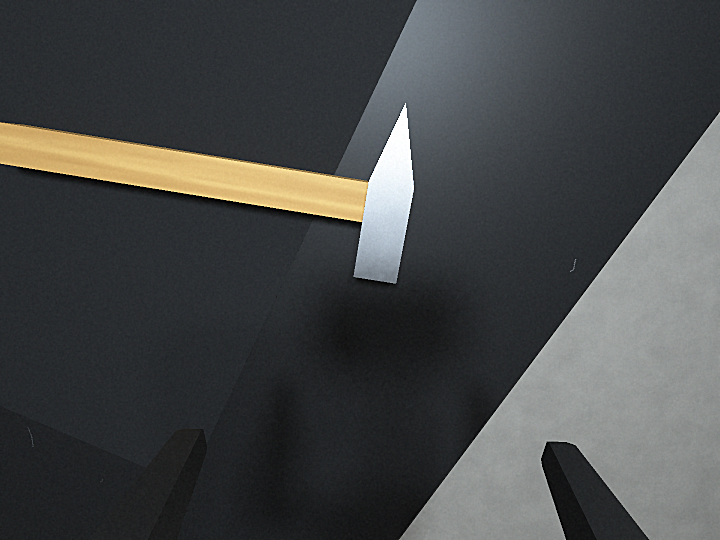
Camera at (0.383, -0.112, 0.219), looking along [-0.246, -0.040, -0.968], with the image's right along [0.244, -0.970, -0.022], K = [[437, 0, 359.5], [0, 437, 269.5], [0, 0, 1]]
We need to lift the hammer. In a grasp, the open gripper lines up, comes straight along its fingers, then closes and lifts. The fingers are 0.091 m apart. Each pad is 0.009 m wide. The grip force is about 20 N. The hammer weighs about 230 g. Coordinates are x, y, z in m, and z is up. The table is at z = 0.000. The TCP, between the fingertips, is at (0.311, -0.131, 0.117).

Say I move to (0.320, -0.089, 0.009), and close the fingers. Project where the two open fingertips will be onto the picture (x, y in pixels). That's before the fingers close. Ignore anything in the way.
(204, 270) and (386, 275)

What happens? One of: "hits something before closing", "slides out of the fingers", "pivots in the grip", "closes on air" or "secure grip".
hits something before closing
